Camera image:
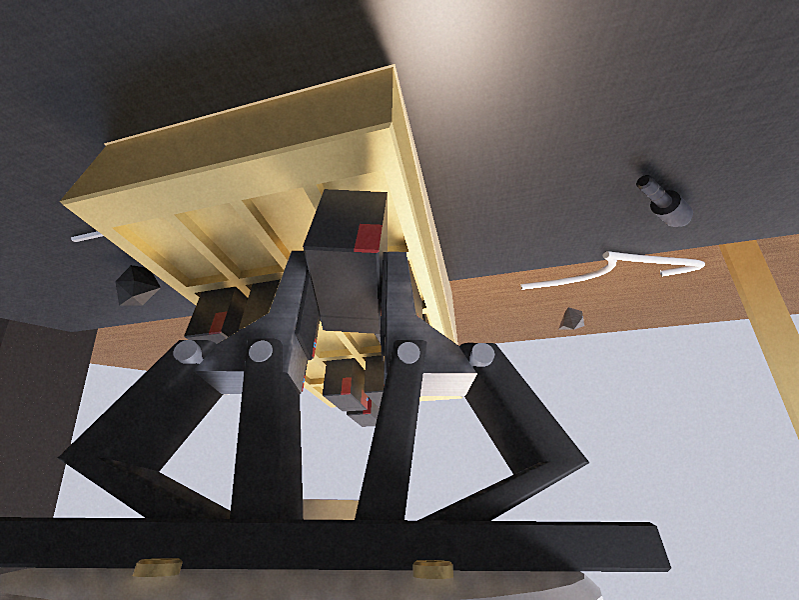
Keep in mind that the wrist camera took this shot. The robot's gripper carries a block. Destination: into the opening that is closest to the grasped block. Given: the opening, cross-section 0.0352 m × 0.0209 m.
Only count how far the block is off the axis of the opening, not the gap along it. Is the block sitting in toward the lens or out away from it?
in

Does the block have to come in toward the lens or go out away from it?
out

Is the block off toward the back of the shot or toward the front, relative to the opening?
Toward the front

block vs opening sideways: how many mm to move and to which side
2.0 mm, right

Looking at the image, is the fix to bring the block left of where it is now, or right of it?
The fix is to bring it right.

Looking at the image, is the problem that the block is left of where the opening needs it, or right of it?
It's left of it.

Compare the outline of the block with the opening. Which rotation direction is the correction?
Counterclockwise

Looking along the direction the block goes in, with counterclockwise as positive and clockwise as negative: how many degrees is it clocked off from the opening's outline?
-14°

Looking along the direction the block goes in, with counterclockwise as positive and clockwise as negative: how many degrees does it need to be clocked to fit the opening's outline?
14°

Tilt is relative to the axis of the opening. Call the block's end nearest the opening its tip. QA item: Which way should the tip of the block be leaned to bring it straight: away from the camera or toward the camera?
The tip should be leaned 7° toward the camera.

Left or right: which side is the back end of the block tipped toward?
Left

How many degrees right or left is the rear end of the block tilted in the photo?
4° left.
